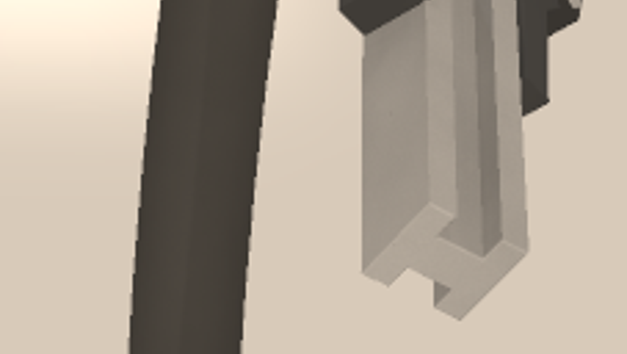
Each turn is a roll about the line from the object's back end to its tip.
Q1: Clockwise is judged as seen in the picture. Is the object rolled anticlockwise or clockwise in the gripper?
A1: Anticlockwise
